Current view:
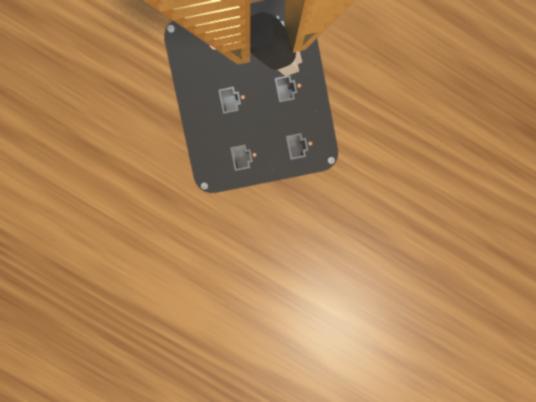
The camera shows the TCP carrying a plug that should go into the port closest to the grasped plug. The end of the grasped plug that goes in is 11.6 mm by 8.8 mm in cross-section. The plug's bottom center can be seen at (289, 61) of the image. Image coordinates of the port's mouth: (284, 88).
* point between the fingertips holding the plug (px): (268, 46)
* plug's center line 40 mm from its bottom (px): (258, 30)
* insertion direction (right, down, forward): [0.00, -0.06, 1.00]
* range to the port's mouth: 20.4 cm
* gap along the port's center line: 43.4 mm
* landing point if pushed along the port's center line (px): (284, 88)
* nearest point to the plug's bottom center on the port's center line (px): (289, 61)
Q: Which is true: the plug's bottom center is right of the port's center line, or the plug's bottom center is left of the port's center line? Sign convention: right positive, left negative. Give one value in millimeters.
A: 0.0
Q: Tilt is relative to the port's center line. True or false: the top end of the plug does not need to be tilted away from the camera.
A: False
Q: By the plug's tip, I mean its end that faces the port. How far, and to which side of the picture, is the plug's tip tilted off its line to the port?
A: 18° to the right
